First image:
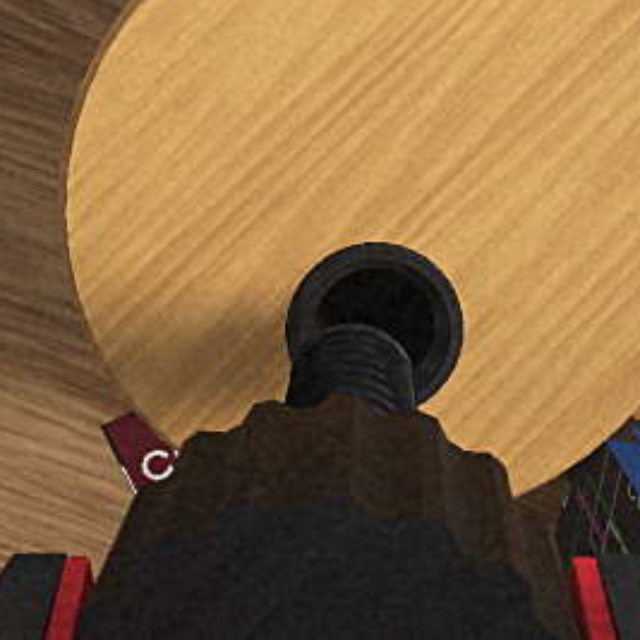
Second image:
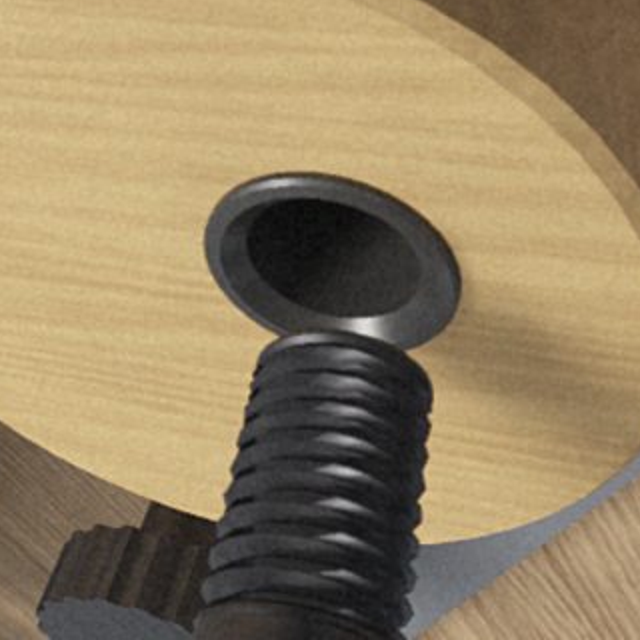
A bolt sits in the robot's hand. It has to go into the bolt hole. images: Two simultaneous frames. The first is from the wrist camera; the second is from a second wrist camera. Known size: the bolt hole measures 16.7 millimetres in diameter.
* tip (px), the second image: [344, 376]
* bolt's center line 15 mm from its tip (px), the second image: [316, 542]
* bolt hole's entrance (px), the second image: [326, 277]

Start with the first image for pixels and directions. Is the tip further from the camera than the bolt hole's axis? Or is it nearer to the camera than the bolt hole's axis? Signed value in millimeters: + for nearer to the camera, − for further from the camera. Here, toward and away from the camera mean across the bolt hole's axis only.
-1.1

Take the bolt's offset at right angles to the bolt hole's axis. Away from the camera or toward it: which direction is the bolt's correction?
Toward the camera.
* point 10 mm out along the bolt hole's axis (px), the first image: [382, 368]
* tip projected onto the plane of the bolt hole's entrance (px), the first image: [348, 346]
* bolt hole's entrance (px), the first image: [375, 333]
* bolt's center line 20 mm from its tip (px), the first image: [346, 476]
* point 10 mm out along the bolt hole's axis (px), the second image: [299, 364]
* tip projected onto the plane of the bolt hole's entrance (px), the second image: [367, 292]

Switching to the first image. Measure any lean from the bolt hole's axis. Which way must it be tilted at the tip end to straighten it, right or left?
left

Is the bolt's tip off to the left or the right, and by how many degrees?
The right, 6°
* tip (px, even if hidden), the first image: [353, 381]

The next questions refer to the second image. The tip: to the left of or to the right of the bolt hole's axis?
right

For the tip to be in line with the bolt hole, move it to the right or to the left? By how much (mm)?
4.0 mm left

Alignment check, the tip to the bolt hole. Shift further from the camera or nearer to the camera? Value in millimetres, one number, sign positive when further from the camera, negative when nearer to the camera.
-0.3

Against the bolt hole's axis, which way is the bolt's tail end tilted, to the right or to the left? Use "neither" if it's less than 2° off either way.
right

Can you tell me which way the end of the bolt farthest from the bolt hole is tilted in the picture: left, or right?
Right

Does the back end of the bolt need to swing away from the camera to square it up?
No

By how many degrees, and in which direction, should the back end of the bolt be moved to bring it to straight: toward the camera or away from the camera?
3°, toward the camera
